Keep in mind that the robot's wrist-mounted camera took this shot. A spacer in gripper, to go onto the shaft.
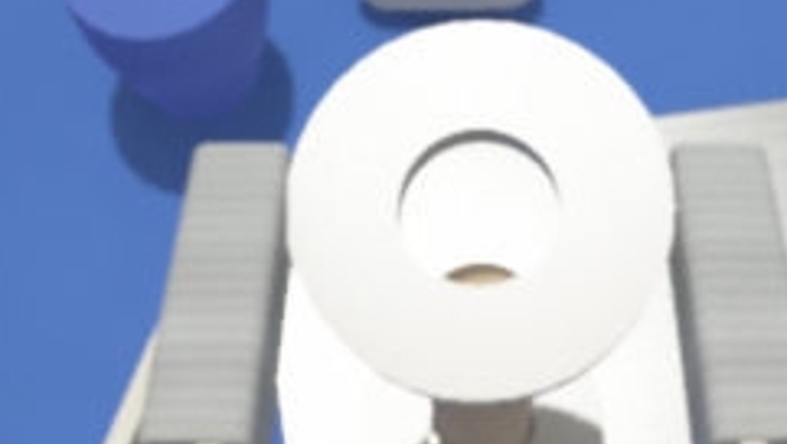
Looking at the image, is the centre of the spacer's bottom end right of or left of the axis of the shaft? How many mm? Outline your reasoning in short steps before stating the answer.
Lower end at (481, 219), shaft at (481, 315)
Gap along the axis ≈ 17.6 mm
Pushed straight on, it lands at (481, 276)
Its miss has a component of 0.0 px right
Scale that way ≈ 9.2 px/mm
Offset = 0.0 / 9.2 = 0.0 mm
So: 0.0 mm
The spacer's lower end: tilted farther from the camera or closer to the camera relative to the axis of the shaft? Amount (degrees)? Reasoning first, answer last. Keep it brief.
If it were straight, the spacer would be seen about 20° from end-on
It's seen about 13° from end-on
Its tail end leans 20 - 13 = 7° closer to the camera, so its lower end points farther from the camera
So: 7° farther
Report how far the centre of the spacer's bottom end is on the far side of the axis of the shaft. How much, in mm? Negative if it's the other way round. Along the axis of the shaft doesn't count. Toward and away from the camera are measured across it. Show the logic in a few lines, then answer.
Lower end at (481, 219), shaft at (481, 315)
Gap along the axis ≈ 17.6 mm
Pushed straight on, it lands at (481, 276)
Its miss has a component of 39.4 px farther from the camera
Scale that way ≈ 8.78 px/mm
Offset = 39.4 / 8.78 = 4.5 mm
So: 4.5
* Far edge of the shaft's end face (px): (481, 272)
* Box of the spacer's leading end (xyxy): [296, 43, 667, 405]
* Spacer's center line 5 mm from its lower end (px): (479, 208)
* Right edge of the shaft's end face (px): (527, 315)
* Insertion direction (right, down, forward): [-0.04, 0.26, 0.96]
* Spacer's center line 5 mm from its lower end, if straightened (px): (481, 201)
